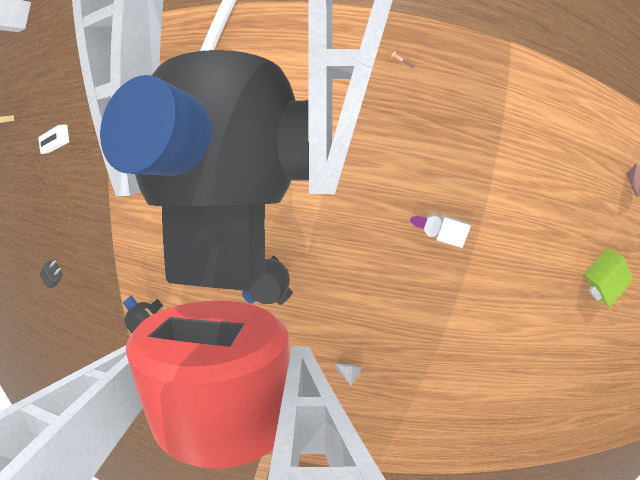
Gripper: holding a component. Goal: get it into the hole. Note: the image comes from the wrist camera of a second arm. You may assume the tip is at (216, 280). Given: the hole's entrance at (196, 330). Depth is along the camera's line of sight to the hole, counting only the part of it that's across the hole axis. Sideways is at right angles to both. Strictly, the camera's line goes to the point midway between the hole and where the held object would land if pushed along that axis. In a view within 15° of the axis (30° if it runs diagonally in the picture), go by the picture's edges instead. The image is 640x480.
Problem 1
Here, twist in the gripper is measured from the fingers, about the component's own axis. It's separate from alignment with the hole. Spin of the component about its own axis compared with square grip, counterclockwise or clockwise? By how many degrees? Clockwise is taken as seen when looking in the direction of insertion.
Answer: 0 degrees
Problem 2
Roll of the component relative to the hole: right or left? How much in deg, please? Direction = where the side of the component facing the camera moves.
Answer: 3 degrees left
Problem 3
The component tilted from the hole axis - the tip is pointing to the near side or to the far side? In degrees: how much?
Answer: 0 degrees
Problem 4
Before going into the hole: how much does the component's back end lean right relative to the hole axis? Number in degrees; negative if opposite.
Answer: 2
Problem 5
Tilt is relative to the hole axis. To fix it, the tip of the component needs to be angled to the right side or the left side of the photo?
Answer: It needs to be angled to the right side.
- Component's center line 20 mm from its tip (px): (213, 188)
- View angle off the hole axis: 65 degrees
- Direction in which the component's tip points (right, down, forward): [-0.02, 0.99, 0.16]
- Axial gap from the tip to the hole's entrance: 12.0 mm
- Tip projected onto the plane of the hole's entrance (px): (221, 329)
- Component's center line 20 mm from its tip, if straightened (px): (211, 188)
